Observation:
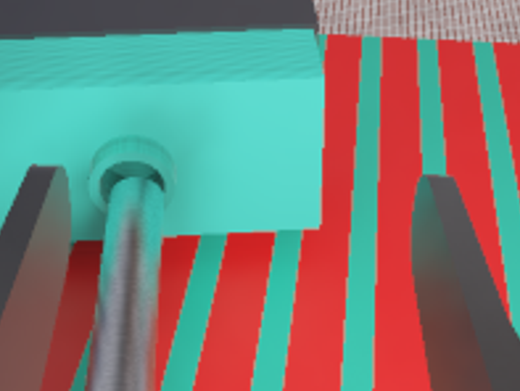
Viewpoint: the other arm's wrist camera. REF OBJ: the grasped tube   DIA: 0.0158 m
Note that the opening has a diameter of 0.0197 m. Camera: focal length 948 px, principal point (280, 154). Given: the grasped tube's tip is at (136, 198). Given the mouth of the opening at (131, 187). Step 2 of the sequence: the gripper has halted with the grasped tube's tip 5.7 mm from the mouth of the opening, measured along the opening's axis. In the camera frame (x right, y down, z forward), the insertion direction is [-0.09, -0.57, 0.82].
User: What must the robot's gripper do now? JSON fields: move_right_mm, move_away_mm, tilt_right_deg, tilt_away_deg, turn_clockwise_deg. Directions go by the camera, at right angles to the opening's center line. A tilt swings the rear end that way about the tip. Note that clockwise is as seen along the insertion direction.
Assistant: {"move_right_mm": -1.7, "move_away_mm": 0.2, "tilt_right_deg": 1, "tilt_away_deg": 0, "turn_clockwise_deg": 0}

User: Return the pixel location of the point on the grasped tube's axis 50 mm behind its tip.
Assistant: (125, 320)

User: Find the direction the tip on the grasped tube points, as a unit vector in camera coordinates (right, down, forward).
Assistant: [-0.07, -0.57, 0.82]

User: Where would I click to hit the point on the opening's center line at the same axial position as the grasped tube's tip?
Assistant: (131, 199)

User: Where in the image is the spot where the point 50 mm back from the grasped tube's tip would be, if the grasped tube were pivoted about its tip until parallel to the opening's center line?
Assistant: (129, 320)

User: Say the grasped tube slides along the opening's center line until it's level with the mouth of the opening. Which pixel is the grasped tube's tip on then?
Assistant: (137, 187)

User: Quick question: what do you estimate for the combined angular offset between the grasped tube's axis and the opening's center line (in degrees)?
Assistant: 1°
